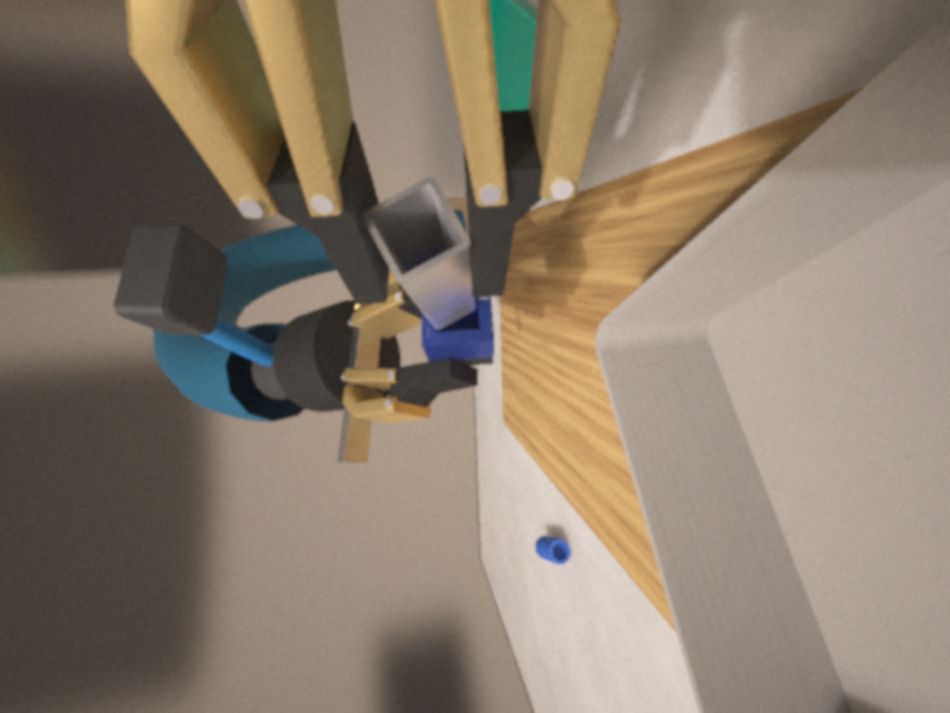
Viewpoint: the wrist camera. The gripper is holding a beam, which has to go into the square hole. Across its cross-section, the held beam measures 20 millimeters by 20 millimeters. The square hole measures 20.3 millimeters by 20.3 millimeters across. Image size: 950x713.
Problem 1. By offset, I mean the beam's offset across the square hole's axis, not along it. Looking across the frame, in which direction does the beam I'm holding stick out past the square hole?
To the left.
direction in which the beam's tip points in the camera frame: [0.02, 0.07, 1.00]
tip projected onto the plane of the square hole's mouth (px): (447, 306)
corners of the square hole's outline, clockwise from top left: (433, 291), (477, 289), (480, 329), (434, 332)
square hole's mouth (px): (456, 310)
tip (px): (445, 300)
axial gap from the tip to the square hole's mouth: 5.8 mm
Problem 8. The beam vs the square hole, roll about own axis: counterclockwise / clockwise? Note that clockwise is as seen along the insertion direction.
counterclockwise
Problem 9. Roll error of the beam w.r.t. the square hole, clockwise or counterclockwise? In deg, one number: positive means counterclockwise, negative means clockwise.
26
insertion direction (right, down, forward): [0.03, 0.34, 0.94]
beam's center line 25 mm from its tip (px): (439, 285)
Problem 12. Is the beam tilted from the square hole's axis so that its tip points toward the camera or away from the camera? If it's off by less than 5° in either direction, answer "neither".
away
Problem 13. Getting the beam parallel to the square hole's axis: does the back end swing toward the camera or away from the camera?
away
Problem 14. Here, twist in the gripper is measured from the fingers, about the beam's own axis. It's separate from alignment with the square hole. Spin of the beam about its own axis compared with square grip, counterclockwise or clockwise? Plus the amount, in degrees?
26° counterclockwise
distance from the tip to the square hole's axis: 4.8 mm
